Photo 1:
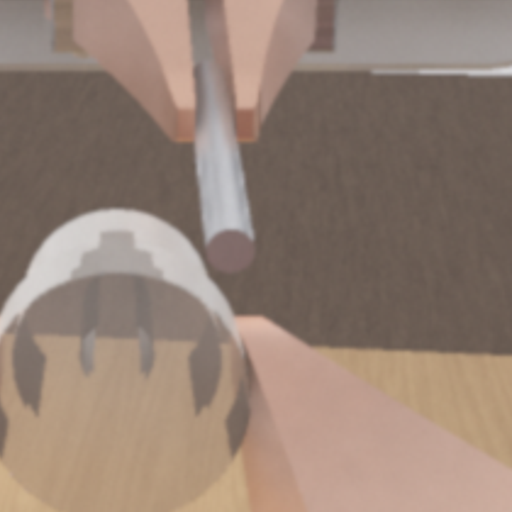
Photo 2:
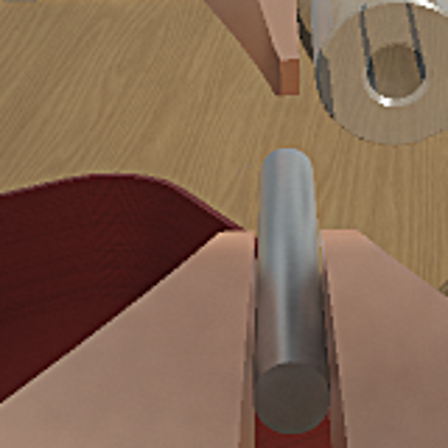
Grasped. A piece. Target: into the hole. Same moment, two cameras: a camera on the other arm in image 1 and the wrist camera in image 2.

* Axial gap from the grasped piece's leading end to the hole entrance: 19 mm
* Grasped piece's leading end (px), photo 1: (230, 250)
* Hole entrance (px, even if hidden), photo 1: (117, 298)

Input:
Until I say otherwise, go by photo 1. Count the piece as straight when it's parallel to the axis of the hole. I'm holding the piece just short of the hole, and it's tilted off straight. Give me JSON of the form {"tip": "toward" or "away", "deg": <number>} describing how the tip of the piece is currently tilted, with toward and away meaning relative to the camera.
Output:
{"tip": "away", "deg": 10}

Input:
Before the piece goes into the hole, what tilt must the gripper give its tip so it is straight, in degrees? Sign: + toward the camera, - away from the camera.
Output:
+10°
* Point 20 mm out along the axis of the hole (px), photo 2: (413, 167)

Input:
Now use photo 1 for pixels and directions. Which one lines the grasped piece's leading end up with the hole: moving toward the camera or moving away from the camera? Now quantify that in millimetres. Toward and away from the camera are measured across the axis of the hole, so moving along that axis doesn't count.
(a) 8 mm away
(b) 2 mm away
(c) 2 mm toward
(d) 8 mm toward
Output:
c

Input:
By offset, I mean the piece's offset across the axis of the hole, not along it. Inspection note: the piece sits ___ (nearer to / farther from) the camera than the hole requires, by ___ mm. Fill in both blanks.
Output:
Farther from, 2 mm
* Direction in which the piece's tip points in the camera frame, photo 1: [-0.01, 0.42, -0.91]
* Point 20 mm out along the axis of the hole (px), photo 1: (117, 237)
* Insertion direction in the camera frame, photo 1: [0.00, 0.25, -0.97]
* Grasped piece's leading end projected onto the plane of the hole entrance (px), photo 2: (283, 86)
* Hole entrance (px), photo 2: (396, 74)
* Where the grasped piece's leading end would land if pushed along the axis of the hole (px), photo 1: (246, 309)
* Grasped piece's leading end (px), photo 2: (286, 173)
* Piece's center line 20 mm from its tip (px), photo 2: (288, 246)

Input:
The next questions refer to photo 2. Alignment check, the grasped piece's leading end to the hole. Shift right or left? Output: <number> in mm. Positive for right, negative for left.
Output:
11

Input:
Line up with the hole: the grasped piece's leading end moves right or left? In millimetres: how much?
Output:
11 mm right

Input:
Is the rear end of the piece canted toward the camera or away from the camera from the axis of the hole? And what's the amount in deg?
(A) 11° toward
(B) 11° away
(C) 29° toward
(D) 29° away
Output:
A
